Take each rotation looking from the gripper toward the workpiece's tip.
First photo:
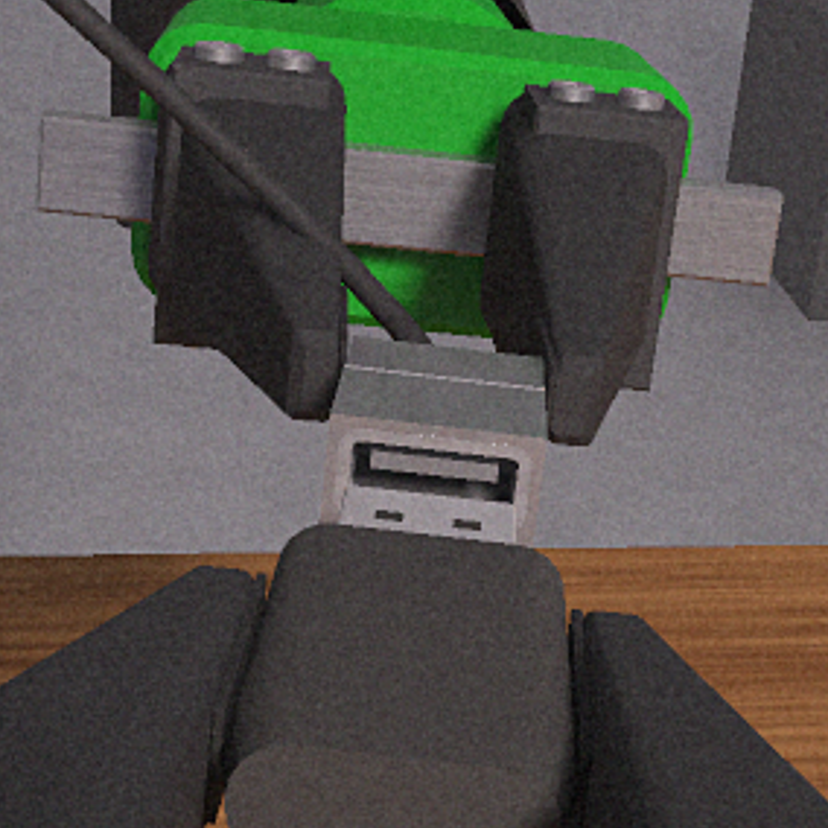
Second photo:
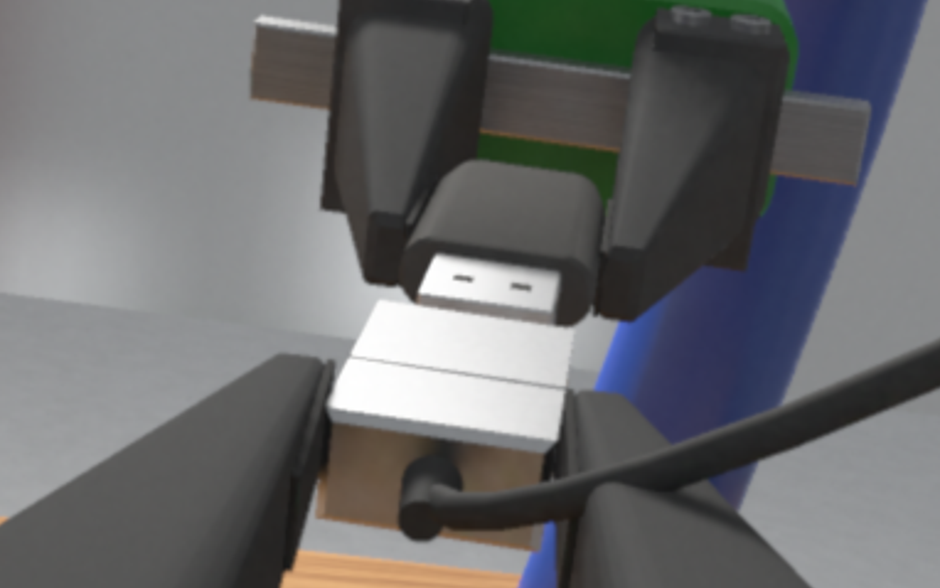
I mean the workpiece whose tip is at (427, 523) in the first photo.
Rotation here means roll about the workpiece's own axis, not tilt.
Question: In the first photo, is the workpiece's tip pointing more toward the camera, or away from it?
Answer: away
